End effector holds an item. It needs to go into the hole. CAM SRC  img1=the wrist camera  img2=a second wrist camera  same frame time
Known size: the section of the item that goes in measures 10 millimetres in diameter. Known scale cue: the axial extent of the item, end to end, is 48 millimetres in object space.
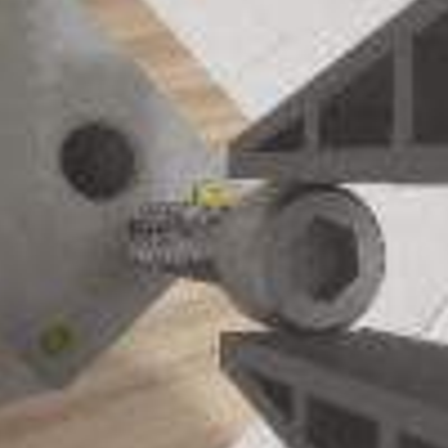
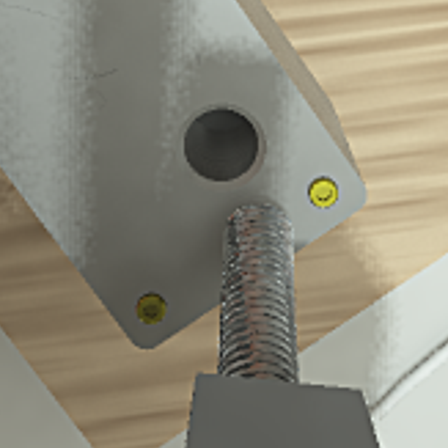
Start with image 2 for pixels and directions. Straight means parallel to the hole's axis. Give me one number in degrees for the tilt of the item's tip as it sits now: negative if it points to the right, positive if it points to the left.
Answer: -3°

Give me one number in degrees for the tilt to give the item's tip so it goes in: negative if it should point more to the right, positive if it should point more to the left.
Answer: +3°

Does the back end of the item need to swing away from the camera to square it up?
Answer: No

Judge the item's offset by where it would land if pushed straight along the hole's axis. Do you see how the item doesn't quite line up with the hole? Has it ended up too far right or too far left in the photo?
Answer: It's ended up too far right.

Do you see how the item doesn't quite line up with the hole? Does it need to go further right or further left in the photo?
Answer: It needs to go further left.

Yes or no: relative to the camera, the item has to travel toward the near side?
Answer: Yes

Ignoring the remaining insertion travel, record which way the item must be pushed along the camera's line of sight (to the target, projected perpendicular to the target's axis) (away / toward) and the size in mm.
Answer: Toward, 12.0 mm
